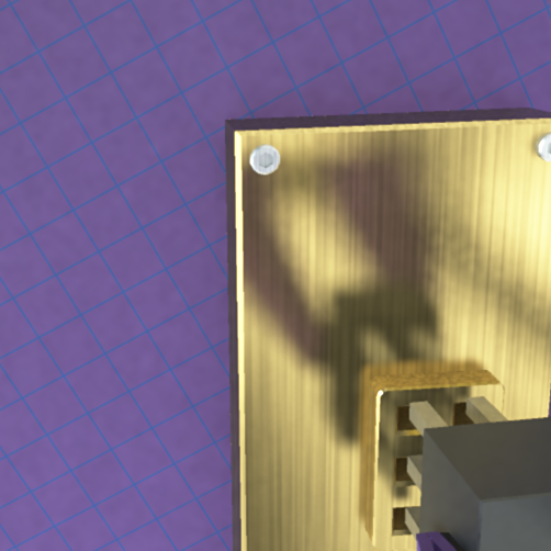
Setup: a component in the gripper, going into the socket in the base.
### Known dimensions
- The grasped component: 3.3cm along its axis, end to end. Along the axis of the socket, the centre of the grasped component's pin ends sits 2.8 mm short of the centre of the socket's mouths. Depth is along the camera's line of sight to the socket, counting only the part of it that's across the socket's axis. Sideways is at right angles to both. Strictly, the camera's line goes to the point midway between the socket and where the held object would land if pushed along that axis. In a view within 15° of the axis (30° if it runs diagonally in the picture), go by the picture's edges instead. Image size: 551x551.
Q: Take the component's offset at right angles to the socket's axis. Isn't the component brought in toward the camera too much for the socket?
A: Yes

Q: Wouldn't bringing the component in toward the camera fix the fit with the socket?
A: No

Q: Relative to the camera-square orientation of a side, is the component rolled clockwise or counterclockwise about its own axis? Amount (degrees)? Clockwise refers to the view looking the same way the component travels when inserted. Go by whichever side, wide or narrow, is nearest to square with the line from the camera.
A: 35.6° clockwise
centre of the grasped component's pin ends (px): (443, 460)
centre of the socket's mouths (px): (438, 469)
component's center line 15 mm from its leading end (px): (485, 513)
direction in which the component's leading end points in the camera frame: [-0.10, -0.19, 0.98]
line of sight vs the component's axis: 44.1°
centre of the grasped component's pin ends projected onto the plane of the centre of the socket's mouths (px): (437, 451)
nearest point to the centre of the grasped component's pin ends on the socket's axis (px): (444, 478)
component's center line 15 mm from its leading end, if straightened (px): (481, 514)
